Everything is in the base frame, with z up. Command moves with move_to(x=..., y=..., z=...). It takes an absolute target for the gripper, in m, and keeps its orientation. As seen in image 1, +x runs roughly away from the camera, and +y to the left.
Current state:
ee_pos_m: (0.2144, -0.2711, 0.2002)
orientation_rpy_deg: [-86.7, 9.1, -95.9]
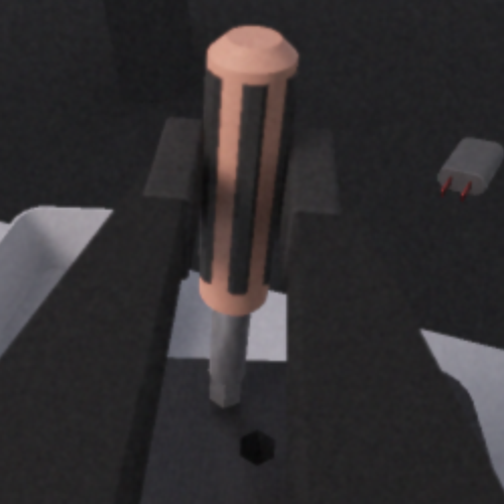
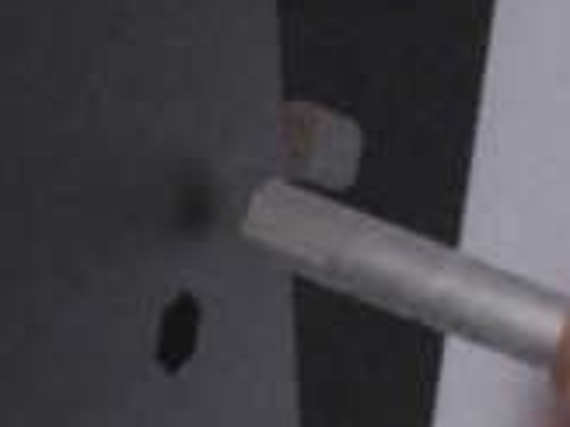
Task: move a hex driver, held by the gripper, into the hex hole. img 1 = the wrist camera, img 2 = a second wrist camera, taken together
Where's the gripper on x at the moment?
0.2144
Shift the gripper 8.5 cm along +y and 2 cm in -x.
move_to(x=0.1944, y=-0.1861, z=0.2002)
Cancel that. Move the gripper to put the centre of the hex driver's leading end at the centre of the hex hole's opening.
move_to(x=0.2010, y=-0.2783, z=0.1973)
